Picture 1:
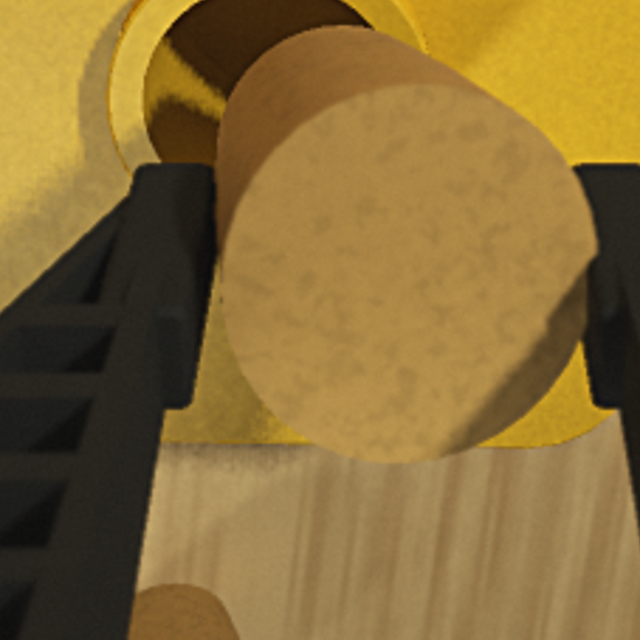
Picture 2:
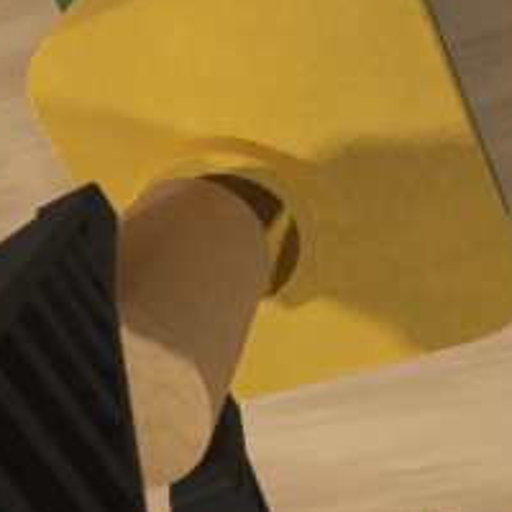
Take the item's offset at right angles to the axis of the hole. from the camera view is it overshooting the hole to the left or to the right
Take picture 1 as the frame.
to the right

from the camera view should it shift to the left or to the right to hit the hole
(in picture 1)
to the left

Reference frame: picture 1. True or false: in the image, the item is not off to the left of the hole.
True

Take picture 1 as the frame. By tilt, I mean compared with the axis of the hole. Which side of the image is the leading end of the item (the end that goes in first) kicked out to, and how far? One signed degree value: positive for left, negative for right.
7.4°

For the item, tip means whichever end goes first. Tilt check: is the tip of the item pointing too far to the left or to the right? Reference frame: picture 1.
left

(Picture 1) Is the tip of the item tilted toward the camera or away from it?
away
